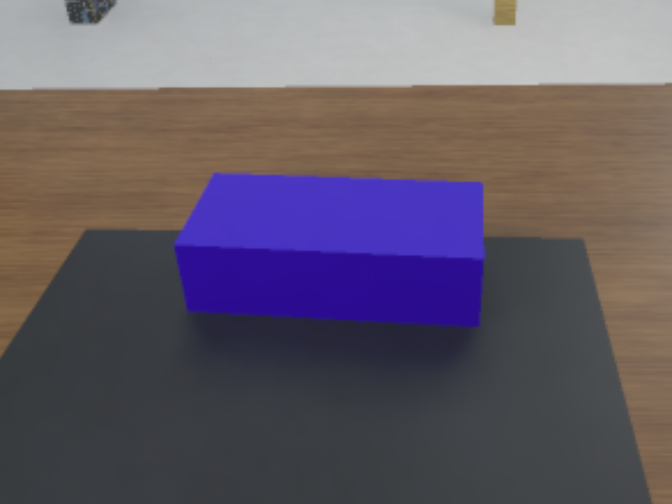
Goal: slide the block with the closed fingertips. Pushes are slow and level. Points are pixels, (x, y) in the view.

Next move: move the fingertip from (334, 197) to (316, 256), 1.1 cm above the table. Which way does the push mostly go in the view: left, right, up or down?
down

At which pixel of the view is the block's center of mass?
(338, 245)

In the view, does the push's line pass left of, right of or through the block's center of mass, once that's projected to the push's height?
Left of it

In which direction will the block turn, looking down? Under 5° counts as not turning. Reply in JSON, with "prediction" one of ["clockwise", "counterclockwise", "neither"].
{"prediction": "counterclockwise"}
